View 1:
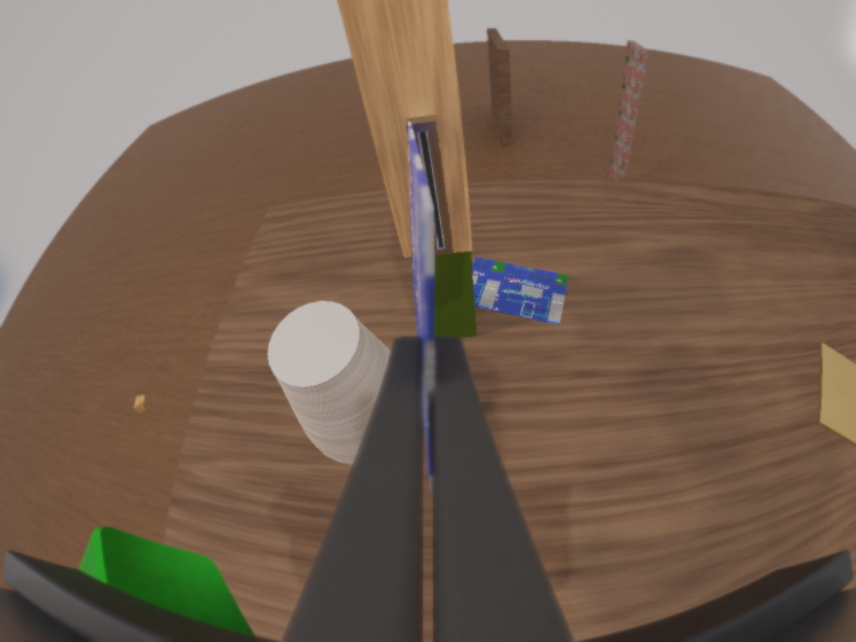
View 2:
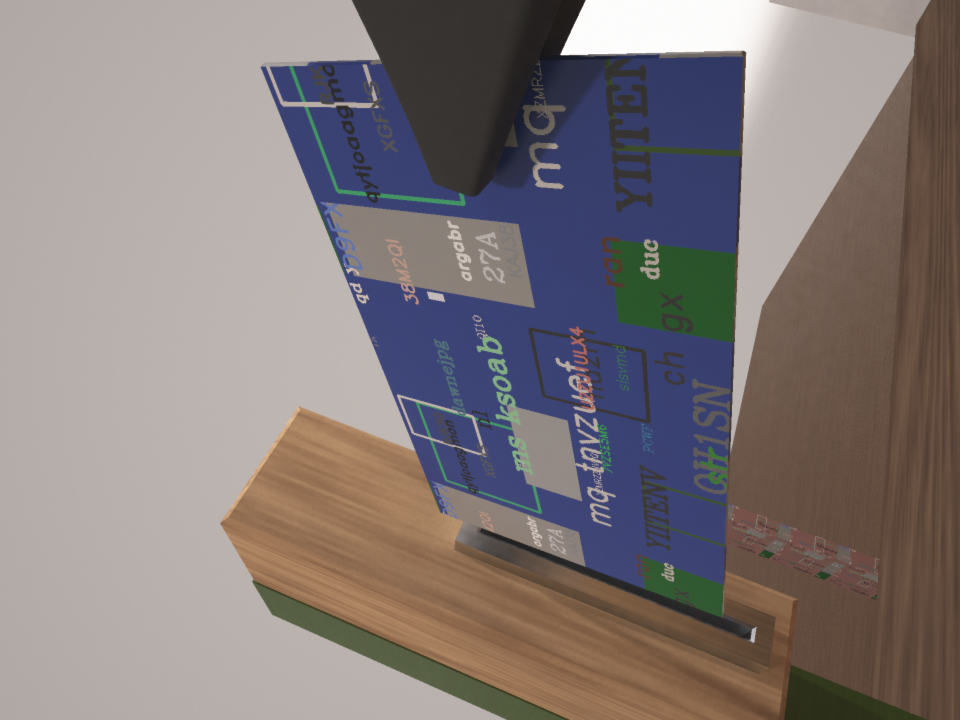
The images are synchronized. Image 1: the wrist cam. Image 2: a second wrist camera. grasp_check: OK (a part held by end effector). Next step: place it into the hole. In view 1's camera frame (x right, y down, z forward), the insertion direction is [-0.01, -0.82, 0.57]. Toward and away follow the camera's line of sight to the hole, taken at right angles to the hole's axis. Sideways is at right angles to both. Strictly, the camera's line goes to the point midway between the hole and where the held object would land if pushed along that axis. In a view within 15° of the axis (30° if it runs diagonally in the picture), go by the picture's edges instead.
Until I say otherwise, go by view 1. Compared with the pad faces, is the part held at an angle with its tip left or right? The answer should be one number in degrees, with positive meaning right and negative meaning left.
-4
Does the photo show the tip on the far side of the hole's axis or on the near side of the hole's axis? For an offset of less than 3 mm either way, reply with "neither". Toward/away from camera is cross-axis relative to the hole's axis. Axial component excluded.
Near side
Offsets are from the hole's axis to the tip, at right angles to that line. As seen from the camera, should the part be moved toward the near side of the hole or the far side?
far
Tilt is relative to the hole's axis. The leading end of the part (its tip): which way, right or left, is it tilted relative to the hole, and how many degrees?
Left, 3°
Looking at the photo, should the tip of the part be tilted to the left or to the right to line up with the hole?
To the right.
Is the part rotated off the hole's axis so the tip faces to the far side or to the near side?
Far side
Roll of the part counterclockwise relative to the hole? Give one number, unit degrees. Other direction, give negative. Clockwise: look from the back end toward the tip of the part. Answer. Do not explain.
-8
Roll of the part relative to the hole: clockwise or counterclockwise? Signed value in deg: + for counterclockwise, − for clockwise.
-8
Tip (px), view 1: (411, 202)
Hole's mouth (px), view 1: (433, 196)
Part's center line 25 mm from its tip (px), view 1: (414, 230)
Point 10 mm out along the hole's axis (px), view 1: (433, 213)
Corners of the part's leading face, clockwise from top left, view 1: (407, 126), (410, 126), (415, 270), (412, 270)
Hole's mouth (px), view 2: (612, 578)
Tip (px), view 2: (566, 557)
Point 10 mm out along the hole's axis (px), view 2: (624, 559)
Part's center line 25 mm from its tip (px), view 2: (546, 466)
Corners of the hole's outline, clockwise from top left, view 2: (485, 521), (751, 627), (750, 638), (481, 531)
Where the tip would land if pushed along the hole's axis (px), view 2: (554, 586)
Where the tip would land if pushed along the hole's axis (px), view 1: (412, 177)
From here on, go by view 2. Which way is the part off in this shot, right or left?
It's off to the left.
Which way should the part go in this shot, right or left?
It should go right.
